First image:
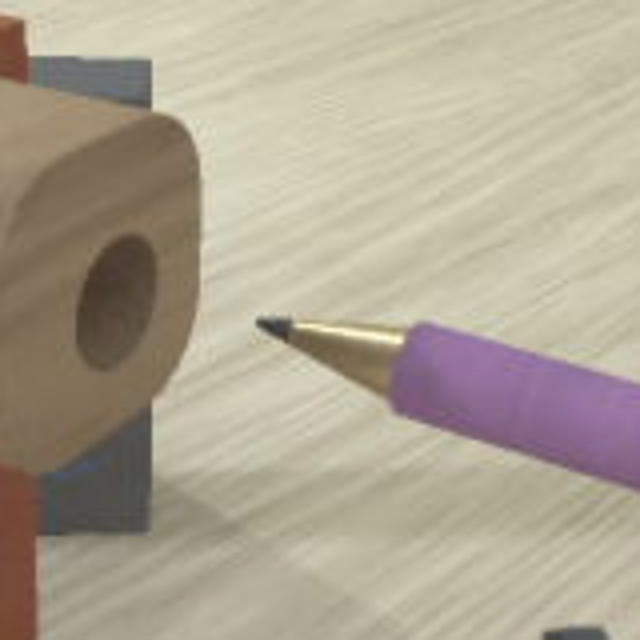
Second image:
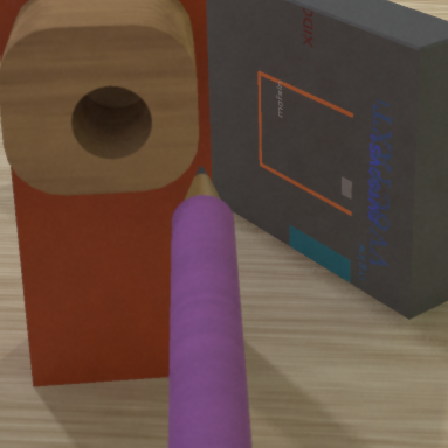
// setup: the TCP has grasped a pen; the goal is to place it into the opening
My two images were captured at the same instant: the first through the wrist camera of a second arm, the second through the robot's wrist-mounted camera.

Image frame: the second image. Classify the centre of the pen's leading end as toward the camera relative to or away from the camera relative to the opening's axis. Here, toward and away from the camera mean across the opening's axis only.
Away
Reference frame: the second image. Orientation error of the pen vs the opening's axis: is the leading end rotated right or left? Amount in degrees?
Right, 1°
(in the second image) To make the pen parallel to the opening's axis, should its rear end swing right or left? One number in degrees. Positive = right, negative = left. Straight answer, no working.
1
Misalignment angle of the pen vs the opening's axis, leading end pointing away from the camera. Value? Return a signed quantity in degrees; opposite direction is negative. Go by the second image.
-2
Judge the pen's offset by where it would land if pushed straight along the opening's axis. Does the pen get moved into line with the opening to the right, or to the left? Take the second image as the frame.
left
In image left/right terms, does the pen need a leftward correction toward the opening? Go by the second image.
Yes
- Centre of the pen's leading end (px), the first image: (257,321)
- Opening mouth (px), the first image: (117,302)
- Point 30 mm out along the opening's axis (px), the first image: (382,372)
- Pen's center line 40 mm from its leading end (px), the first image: (602,426)
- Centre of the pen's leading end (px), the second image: (201,168)
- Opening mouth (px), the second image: (111,122)
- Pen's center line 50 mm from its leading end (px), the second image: (206,336)
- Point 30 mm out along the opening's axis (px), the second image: (105,200)
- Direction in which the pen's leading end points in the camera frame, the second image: [-0.10, -0.39, 0.92]
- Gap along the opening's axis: 7.2 mm
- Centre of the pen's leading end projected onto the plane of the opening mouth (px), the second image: (199,151)
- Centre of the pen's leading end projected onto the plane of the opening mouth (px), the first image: (200,307)
